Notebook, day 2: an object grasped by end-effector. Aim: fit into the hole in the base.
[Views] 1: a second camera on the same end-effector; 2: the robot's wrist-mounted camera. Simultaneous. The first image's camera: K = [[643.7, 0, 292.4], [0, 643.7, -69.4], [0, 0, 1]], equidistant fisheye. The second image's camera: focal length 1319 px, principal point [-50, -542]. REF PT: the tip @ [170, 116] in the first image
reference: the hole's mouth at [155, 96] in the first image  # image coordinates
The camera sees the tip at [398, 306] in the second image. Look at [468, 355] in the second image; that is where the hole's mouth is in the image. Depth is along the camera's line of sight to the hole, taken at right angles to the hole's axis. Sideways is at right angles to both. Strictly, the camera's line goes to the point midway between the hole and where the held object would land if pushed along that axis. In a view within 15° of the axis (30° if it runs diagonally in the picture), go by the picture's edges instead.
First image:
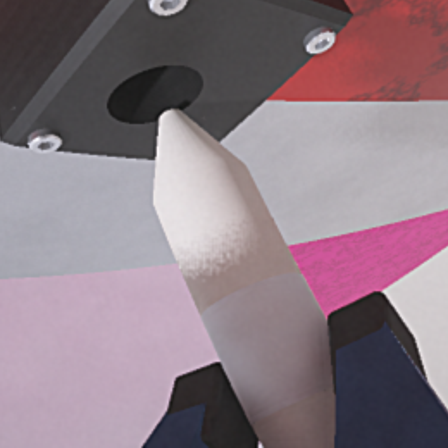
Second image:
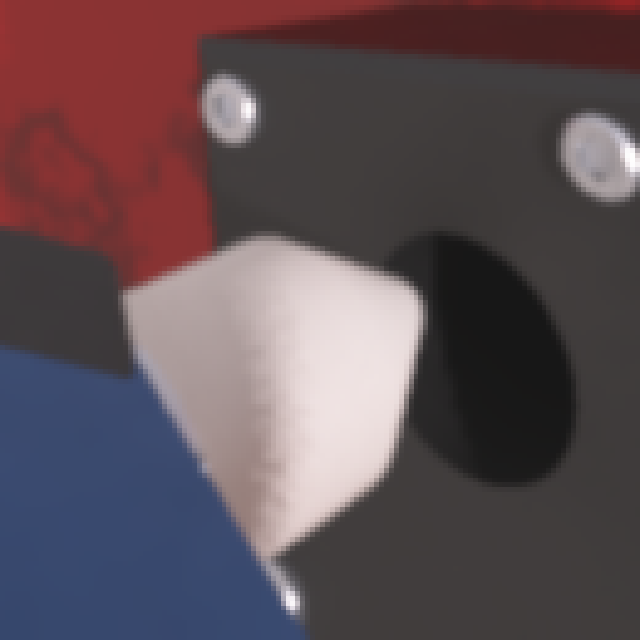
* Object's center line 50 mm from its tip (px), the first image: [300, 392]
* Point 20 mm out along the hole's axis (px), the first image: [196, 203]
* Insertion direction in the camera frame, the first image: [-0.41, -0.66, 0.63]
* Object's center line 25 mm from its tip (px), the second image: [202, 415]
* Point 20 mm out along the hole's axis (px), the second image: [317, 430]
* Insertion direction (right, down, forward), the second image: [0.75, 0.18, 0.63]
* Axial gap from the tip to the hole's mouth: 2 mm
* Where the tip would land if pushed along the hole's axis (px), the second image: [409, 302]
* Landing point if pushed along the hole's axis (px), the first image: [167, 108]
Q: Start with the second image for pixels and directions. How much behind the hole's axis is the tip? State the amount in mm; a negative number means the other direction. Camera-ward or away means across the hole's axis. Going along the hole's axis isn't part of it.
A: 3
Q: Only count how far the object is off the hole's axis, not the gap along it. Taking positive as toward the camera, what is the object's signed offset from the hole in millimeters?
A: -3 mm
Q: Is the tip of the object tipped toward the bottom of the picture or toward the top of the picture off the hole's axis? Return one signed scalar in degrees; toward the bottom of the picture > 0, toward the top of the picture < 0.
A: -3
